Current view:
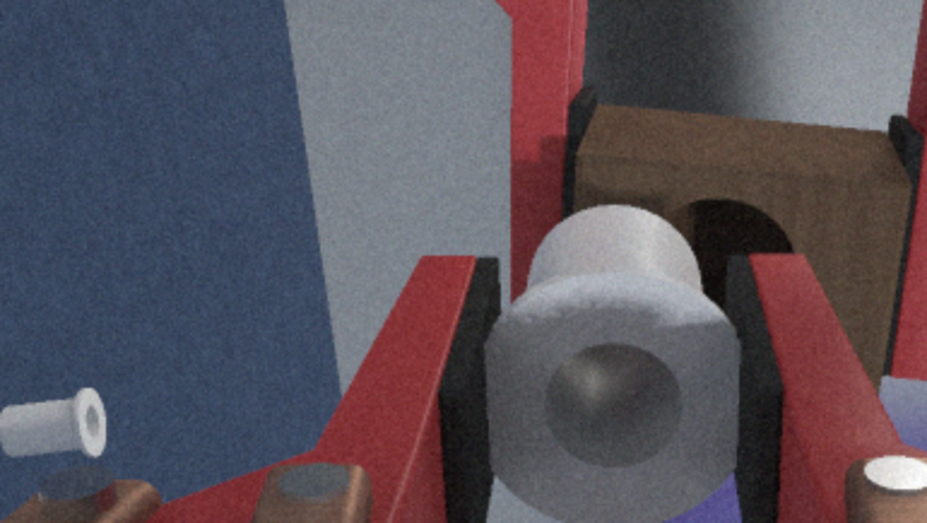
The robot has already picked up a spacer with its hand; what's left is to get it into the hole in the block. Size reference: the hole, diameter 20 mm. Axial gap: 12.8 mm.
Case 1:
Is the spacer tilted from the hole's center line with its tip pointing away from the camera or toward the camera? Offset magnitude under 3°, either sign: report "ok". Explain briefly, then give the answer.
If it were straight, the spacer would be seen about 20° from end-on
It's seen about 21° from end-on
Its back end leans 21 - 20 = 1° away from the camera, so its tip points toward the camera
Answer: ok
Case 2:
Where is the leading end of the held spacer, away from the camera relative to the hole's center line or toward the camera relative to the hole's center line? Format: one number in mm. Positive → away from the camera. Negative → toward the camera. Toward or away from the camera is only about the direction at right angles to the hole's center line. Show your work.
Tip at x=614, y=287, hole at x=717, y=275
Gap along the axis ≈ 12.8 mm
Pushed straight in, it lands at x=622, y=253
Its miss has a component of 11.6 px toward the camera
Scale that way ≈ 7.64 px/mm
Offset = 11.6 / 7.64 = 1.5 mm
Answer: -1.5
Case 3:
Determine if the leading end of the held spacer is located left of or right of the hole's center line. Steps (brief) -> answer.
Tip at x=614, y=287, hole at x=717, y=275
Gap along the axis ≈ 12.8 mm
Pushed straight in, it lands at x=622, y=253
Its miss has a component of 97.1 px left
Scale that way ≈ 8.04 px/mm
Offset = 97.1 / 8.04 = 12.1 mm
Answer: Left
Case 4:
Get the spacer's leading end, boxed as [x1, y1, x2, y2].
[529, 205, 699, 365]
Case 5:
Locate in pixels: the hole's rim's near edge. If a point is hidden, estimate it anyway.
x=727, y=198
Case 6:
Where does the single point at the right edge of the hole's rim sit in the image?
x=797, y=285
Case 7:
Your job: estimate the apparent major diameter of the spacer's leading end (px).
172 px
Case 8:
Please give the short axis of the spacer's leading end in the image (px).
159 px
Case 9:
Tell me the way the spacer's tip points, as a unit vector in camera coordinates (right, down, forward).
[-0.04, -0.39, 0.92]
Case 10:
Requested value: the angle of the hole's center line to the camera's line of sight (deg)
19°
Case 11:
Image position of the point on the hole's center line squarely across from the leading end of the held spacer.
x=717, y=312
